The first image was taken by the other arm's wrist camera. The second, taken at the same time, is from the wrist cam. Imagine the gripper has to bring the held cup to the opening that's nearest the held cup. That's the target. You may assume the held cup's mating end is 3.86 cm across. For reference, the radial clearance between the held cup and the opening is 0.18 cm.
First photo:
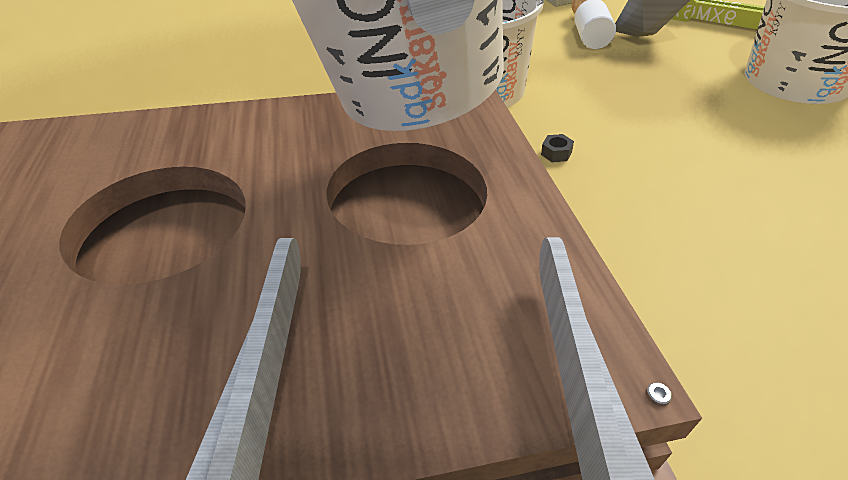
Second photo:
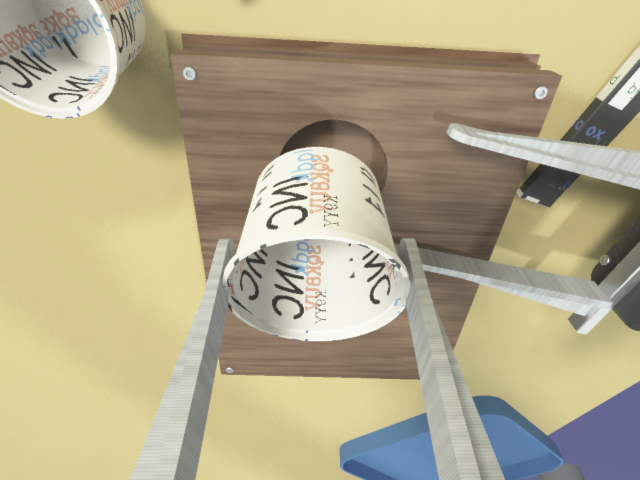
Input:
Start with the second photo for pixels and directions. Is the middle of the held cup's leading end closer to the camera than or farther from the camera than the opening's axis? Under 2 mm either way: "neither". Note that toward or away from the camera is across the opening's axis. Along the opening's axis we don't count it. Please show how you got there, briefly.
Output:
The second photo: leading end at [317, 198], opening at [332, 174]
The first photo: leading end at [420, 80], opening at [407, 188]
Let g be the gap along the axis, d the offset away from the second photo's camera, and s the offset to the right in the second photo
s ≈ -5.4 mm
In the second photo it looks 7.0 mm out along the axis: 0.44 g + 0.9 d + 0.04 s = 7.0
In the first photo it looks 25.2 mm out along the axis: 0.78 g - 0.17 d - 0.6 s = 25.2
Solving: g = 27.0 mm, d = -5.2 mm
Answer: Closer
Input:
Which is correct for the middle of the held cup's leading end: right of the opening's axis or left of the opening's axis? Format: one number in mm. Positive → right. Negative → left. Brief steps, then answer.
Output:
Leading end at [317, 198], opening at [332, 174]
Gap along the axis ≈ 27.0 mm
Pushed straight in, it lands at [317, 162]
Its miss has a component of 14.4 px left
Scale that way ≈ 2.66 px/mm
Offset = 14.4 / 2.66 = 5.4 mm
Answer: -5.4
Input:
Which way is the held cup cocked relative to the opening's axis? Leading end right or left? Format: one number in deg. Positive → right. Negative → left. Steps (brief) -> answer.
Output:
Leading end at [317, 198]
30 mm back along its center line: [316, 275]
If it were straight, that would be at [317, 257]
The difference has a component of 2.4 px left
At about 3.88 px/mm, that's 2.4 / 3.88 = 0.6 mm
Its back end leans asin(0.6 / 30) = 1° that way, so its leading end points right
Answer: 1
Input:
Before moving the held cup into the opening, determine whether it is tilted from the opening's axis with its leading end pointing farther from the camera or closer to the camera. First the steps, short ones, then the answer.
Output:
Leading end at [317, 198]
30 mm back along its center line: [316, 275]
If it were straight, that would be at [317, 257]
The difference has a component of 20.3 px farther from the camera
At about 3.0 px/mm, that's 20.3 / 3.0 = 6.8 mm
Its back end leans asin(6.8 / 30) = 13° that way, so its leading end points closer to the camera
Answer: Closer
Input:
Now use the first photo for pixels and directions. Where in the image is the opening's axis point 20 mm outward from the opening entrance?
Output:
[406, 121]
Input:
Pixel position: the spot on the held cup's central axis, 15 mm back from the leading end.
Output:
[406, 18]
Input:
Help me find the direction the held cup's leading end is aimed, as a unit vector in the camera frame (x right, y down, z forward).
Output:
[0.21, 0.66, 0.72]
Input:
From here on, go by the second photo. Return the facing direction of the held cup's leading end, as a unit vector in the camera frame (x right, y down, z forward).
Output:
[0.00, -0.75, 0.66]
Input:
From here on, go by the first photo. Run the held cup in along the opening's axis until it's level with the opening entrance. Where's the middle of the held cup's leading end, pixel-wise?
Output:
[419, 172]
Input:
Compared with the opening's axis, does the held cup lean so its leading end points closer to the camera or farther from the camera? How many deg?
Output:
Farther, 3°
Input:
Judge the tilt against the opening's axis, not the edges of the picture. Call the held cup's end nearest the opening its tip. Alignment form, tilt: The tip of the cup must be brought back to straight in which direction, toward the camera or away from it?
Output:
The tip must be brought back 3° toward the camera.
